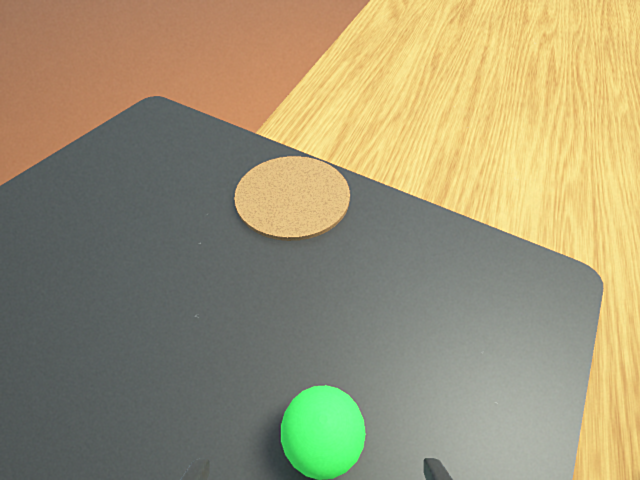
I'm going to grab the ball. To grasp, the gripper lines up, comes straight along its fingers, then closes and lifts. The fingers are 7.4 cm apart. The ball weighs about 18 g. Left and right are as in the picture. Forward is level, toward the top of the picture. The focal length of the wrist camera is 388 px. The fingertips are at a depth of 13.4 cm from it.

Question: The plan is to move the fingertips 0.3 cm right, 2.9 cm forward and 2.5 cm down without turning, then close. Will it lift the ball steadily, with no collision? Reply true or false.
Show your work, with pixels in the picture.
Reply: Open fingertips: [240, 400] and [407, 400]
Their height above the table: 3.5 cm
Way in: clear.
The fingers overlap it by 0.8 cm from their tips.
They meet a corner or a slope.
That's too steep for friction to hold.
Answer: false
